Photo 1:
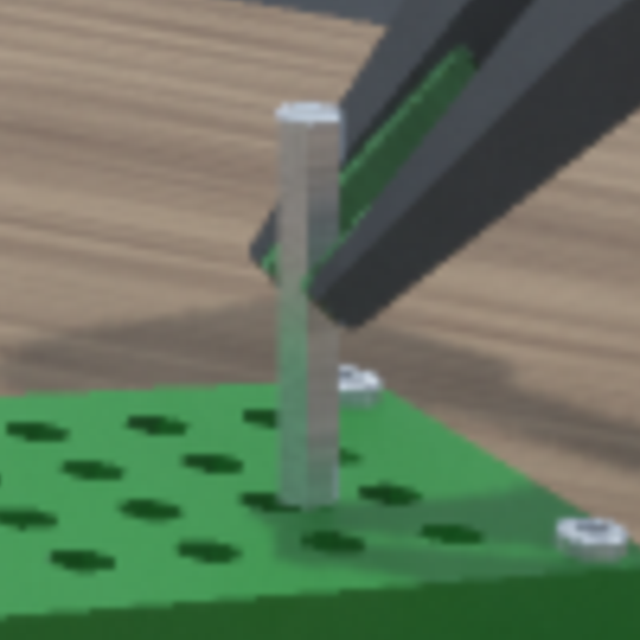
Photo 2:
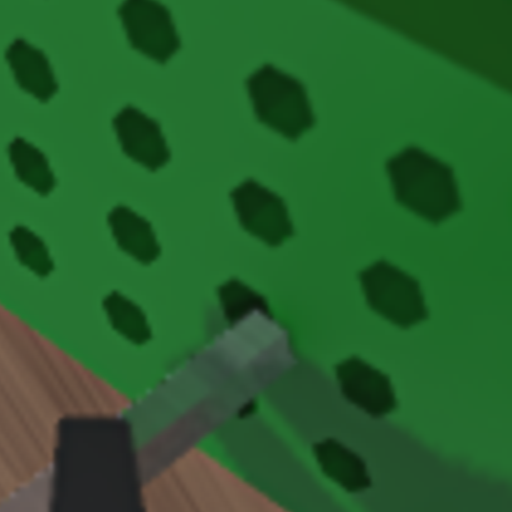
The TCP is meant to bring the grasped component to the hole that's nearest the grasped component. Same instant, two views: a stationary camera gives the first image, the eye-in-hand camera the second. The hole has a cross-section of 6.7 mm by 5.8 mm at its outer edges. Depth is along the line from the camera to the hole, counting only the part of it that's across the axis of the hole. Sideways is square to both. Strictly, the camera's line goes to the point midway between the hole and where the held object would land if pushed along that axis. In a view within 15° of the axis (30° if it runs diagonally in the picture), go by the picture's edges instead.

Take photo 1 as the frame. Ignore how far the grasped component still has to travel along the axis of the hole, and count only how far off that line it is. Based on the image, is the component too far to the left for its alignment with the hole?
No

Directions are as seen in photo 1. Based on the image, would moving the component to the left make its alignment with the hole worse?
No

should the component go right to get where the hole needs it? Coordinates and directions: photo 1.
no

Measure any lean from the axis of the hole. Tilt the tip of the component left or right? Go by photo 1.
Left

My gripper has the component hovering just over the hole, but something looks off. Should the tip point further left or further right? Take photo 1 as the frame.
Further left.

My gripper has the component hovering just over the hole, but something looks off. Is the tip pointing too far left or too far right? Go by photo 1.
Too far right.
